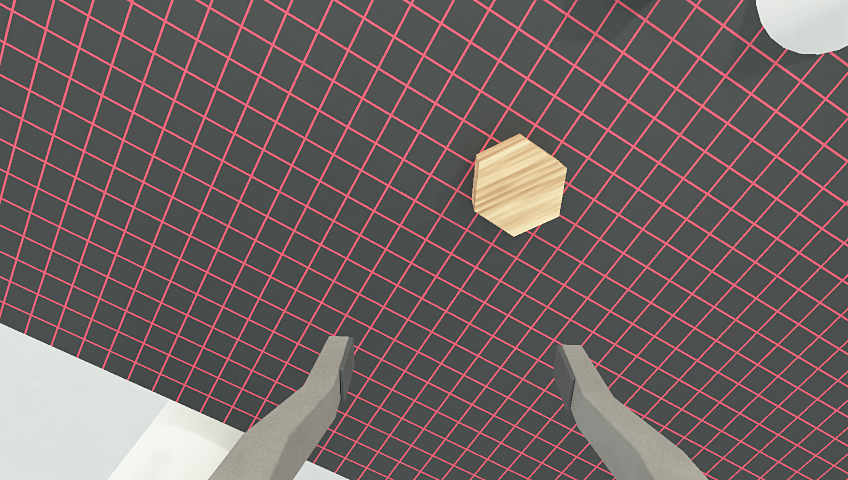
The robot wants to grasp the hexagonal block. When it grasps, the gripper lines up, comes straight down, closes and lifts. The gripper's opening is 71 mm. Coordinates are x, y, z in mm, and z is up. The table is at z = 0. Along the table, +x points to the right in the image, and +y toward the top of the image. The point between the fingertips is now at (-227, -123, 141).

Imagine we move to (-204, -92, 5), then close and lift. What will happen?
A finger hits the hexagonal block on the way in.
